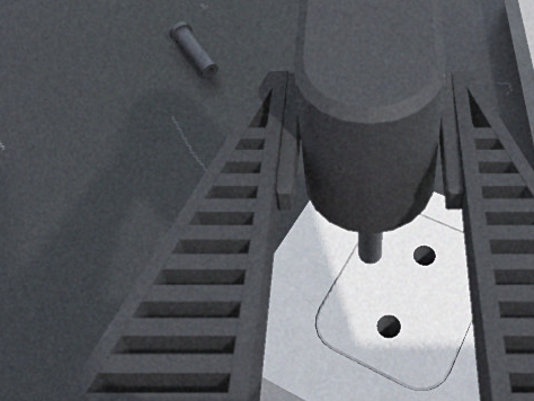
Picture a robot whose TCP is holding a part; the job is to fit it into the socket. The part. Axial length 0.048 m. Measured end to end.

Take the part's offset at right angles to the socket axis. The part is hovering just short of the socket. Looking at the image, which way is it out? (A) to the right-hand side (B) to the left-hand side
B

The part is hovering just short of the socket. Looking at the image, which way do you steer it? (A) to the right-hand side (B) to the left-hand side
A

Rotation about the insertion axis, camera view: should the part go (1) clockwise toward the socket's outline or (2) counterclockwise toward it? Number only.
1

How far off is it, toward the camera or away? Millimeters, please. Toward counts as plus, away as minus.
+4.2 mm

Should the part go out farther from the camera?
Yes
